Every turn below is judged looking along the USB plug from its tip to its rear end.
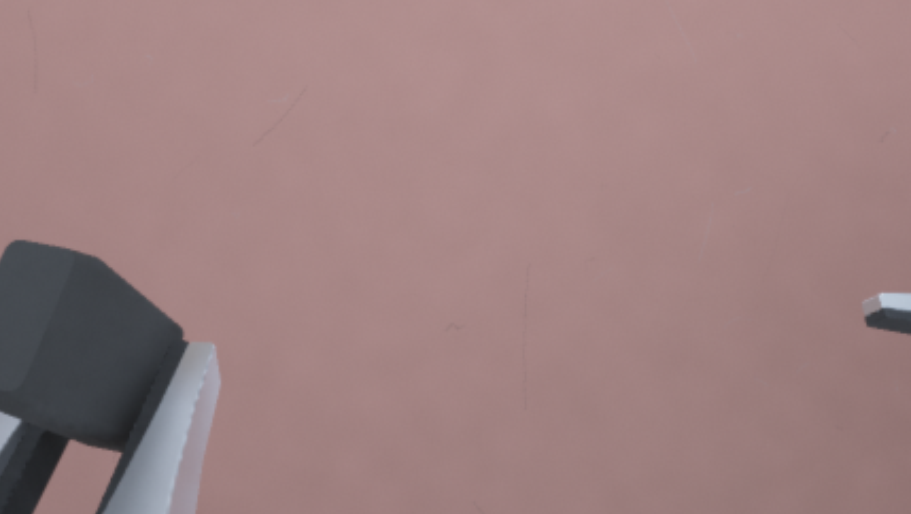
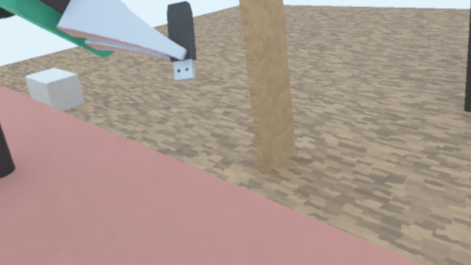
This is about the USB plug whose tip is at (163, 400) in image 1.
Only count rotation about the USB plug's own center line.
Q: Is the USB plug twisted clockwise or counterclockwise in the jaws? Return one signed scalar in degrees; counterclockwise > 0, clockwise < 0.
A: 9
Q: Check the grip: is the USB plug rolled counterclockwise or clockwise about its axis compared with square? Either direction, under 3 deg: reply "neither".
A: counterclockwise
